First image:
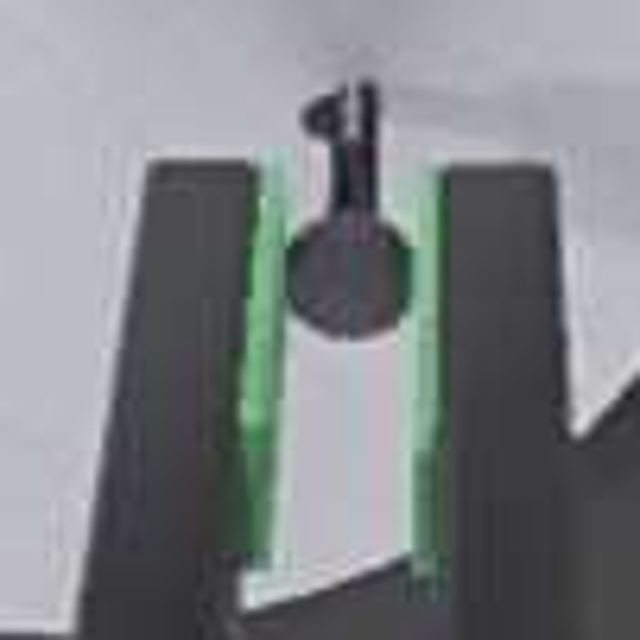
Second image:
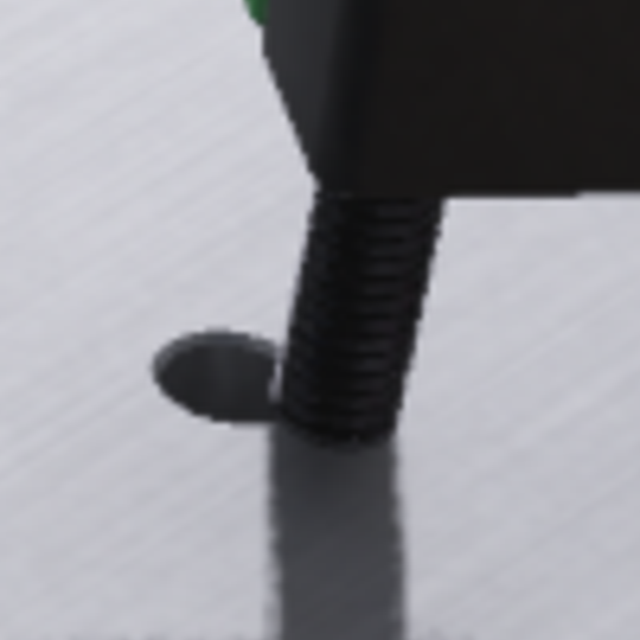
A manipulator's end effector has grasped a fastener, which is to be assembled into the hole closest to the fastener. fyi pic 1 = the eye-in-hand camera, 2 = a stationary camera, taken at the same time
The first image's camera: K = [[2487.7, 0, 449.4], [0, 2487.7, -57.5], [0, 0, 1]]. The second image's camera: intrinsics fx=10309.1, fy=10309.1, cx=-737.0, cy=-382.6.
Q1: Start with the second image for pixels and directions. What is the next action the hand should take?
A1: Swing the fastener's rear end 2 deg to the left, pivoting on its tip. Shift the fastener 3.1 mm to the left and 1.5 mm further from the camera. Then guide it straight in.
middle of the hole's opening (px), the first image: (328, 120)
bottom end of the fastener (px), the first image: (357, 96)
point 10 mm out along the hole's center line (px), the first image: (323, 201)
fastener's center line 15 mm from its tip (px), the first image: (352, 213)
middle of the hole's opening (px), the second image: (233, 377)
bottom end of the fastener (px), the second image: (333, 415)
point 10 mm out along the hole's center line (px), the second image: (275, 101)
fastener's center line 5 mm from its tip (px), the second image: (362, 278)
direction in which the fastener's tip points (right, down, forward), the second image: [-0.12, 0.85, 0.51]
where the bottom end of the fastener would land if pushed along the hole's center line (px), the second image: (332, 421)
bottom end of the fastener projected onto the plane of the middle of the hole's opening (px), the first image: (357, 95)
